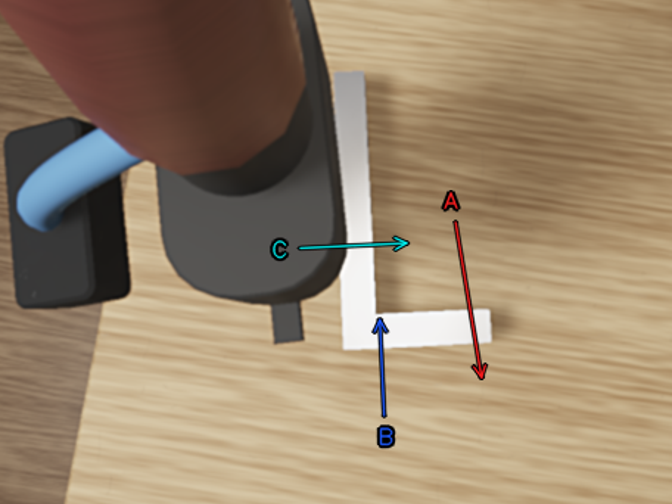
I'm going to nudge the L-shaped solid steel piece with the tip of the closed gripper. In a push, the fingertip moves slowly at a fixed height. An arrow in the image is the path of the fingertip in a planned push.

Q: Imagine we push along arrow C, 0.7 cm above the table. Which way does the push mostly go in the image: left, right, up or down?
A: right

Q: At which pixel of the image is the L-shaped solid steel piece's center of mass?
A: (376, 243)

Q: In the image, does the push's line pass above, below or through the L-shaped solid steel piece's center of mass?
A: Through it

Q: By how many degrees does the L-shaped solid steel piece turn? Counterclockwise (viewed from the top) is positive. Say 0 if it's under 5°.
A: 0
